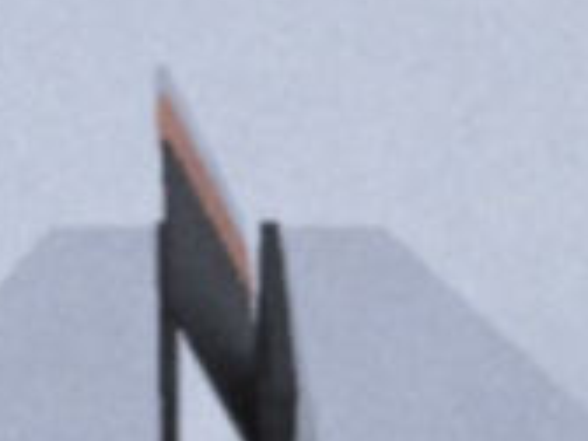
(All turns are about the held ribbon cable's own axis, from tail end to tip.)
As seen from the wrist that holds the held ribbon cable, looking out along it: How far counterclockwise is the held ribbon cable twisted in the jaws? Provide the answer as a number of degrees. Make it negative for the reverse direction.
25
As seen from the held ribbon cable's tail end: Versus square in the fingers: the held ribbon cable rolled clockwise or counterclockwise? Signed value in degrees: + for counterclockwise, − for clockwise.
25
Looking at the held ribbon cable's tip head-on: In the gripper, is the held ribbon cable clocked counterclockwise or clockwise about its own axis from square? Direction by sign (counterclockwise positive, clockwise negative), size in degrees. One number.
-25
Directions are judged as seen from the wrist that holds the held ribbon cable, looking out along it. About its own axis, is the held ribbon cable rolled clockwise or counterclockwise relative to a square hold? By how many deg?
Counterclockwise, 25°
